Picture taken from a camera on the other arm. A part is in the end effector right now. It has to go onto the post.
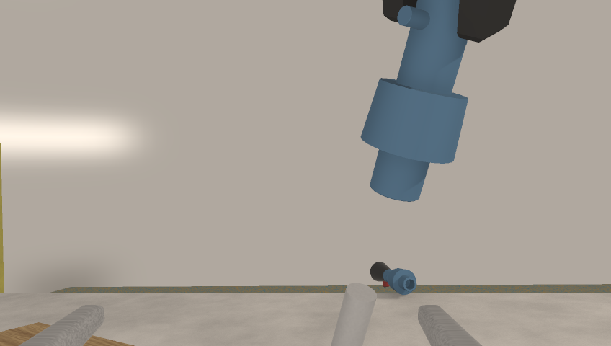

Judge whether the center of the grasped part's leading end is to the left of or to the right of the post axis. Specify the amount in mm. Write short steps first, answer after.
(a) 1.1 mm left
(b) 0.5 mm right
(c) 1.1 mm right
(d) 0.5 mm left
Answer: Leading end at (394, 191), post at (361, 292)
Gap along the axis ≈ 31.8 mm
Pushed straight on, it lands at (366, 288)
Its miss has a component of 3.7 px to the right
Scale that way ≈ 3.42 px/mm
Offset = 3.7 / 3.42 = 1.1 mm
Final answer: c
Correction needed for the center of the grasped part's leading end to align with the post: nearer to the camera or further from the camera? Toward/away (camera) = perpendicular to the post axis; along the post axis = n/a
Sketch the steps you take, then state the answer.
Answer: Leading end at (394, 191), post at (361, 292)
Gap along the axis ≈ 31.8 mm
Pushed straight on, it lands at (366, 288)
Its miss has a component of 5.3 px further from the camera
Scale that way ≈ 1.76 px/mm
Offset = 5.3 / 1.76 = 3.0 mm
Final answer: Nearer
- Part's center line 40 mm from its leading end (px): (435, 45)
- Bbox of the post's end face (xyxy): [346, 282, 376, 301]
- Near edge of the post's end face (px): (359, 300)
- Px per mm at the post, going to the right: 3.4
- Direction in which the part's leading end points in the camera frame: [-0.20, 0.93, 0.31]
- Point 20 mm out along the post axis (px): (378, 232)
